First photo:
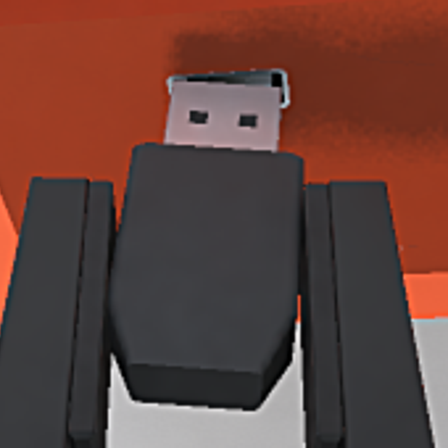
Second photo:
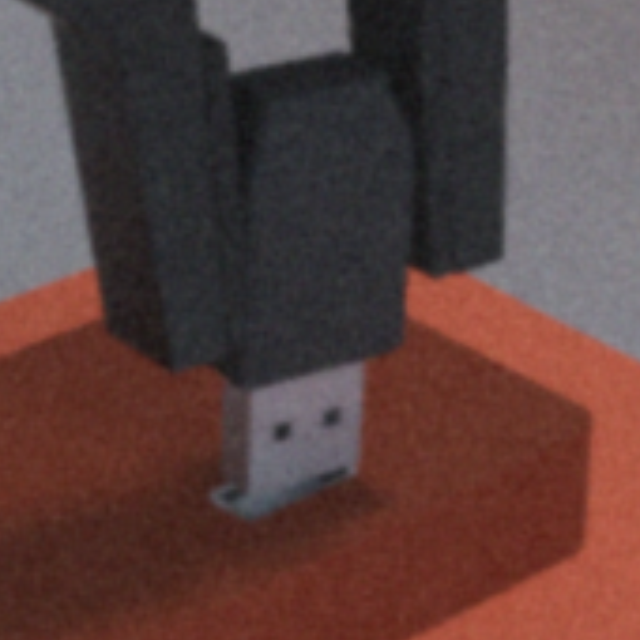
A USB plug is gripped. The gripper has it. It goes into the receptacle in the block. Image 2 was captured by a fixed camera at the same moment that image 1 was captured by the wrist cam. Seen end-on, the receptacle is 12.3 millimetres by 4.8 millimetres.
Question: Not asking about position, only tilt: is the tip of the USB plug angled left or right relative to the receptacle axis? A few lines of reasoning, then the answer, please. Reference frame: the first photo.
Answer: Tip at [227, 97]
30 mm back along its center line: [202, 318]
If it were straight, that would be at [216, 317]
The difference has a component of 13.4 px left
At about 10.58 px/mm, that's 13.4 / 10.58 = 1.3 mm
Its rear end leans asin(1.3 / 30) = 2° that way, so its tip points right
Answer: Right

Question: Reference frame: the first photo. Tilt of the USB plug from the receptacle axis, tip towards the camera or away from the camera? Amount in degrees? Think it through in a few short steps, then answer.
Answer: Tip at [227, 97]
30 mm back along its center line: [202, 318]
If it were straight, that would be at [216, 317]
The difference has a component of 2.0 px away from the camera
At about 6.18 px/mm, that's 2.0 / 6.18 = 0.3 mm
Its rear end leans asin(0.3 / 30) = 1° that way, so its tip points towards the camera
Answer: Towards, 1°

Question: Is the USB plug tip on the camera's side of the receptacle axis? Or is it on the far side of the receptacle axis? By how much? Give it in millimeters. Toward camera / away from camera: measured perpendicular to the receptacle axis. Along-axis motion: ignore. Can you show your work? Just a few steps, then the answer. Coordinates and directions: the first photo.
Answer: The first photo: tip at [227, 97], receptacle at [228, 91]
The second photo: tip at [290, 470], receptacle at [284, 483]
Let g be the gap along the axis, d the offset away from the first photo's camera, and s the offset to the right in the first photo
s ≈ -0.1 mm
In the first photo it looks 0.6 mm out along the axis: 0.68 g + 0.73 d = 0.6
In the second photo it looks 0.5 mm across the axis (right is positive): -0.55 d - 0.83 s = 0.5
Solving: g = 1.7 mm, d = -0.8 mm
Answer: Camera's side, 0.8 mm

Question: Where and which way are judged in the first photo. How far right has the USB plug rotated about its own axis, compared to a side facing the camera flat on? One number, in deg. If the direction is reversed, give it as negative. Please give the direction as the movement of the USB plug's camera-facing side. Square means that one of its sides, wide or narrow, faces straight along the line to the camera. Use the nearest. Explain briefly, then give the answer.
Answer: Across its tip, its midline runs from [173, 93] to [281, 100]
Square to the camera, that would run from [173, 91] to [280, 103]
So it's rolled about 4° left
Answer: -4

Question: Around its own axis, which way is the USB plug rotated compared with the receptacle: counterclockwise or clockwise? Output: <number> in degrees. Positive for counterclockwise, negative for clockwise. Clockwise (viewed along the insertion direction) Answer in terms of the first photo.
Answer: -8
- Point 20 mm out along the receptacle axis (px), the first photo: [221, 227]
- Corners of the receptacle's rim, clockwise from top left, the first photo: [171, 79], [281, 72], [285, 103], [177, 110]
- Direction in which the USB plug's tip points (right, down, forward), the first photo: [0.08, -0.79, 0.61]
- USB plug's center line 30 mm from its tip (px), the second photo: [302, 160]
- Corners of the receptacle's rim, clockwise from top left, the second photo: [213, 496], [317, 450], [352, 470], [249, 518]
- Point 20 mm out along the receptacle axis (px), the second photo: [285, 285]
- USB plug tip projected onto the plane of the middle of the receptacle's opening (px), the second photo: [289, 486]
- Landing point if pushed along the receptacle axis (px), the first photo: [227, 86]
